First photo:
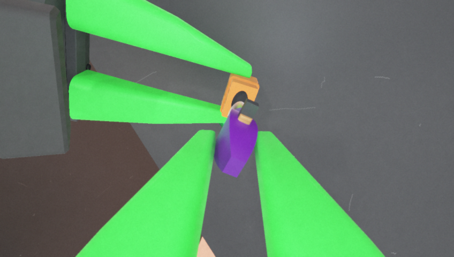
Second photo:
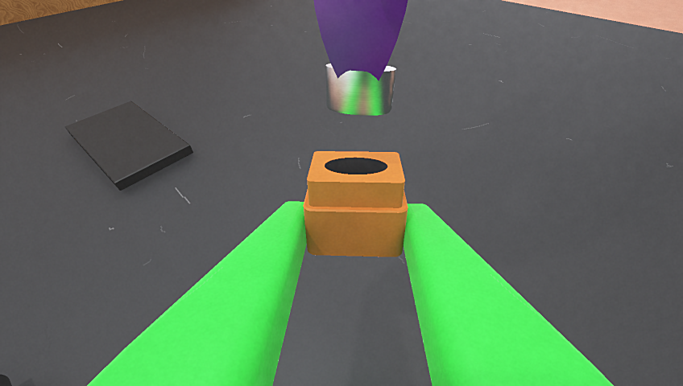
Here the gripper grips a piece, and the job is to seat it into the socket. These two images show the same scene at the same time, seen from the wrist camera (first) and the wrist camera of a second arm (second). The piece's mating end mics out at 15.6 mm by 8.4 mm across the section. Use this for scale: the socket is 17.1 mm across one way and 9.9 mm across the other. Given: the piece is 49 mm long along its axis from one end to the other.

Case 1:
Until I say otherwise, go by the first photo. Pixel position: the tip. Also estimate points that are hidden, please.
(236, 112)

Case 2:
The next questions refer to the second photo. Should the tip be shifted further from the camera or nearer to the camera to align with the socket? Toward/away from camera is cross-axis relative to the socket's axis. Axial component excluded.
Further

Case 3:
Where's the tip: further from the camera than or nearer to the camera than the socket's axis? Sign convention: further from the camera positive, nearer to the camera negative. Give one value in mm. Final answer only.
-1.9

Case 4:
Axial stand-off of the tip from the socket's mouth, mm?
16.2 mm

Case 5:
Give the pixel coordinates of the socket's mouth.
(355, 165)

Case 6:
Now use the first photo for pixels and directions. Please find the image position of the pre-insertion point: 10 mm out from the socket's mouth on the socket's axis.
(239, 108)

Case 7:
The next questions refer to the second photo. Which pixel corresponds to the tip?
(358, 109)

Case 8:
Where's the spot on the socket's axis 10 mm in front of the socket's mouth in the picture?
(356, 130)

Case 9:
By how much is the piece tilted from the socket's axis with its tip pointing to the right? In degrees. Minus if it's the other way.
-1.7

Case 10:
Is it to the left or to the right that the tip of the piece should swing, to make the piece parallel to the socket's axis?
Right

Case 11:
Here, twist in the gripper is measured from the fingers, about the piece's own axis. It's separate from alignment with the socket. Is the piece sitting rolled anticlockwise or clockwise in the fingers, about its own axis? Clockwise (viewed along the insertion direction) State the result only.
Clockwise

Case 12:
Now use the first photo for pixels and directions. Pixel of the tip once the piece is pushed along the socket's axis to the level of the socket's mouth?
(236, 102)

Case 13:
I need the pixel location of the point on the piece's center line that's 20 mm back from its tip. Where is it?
(235, 129)

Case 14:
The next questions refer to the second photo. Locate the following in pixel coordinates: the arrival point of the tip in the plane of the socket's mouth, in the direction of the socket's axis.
(357, 169)

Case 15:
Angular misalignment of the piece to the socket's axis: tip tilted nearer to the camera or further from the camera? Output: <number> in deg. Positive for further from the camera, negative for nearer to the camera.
0.1

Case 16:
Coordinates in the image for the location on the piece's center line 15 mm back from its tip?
(361, 40)

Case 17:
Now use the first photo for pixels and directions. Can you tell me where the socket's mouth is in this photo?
(239, 103)

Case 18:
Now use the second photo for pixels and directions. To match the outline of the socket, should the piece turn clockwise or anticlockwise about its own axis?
Anticlockwise

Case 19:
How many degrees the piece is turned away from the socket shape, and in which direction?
7.4° clockwise

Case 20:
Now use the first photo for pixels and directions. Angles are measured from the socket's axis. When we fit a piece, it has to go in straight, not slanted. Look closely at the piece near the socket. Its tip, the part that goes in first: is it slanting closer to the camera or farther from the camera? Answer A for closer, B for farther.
A

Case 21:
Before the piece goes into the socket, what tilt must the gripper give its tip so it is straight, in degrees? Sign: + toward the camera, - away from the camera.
-1.6°

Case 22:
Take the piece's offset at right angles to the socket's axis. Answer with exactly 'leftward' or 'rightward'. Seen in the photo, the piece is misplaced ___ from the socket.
leftward

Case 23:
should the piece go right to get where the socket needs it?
yes
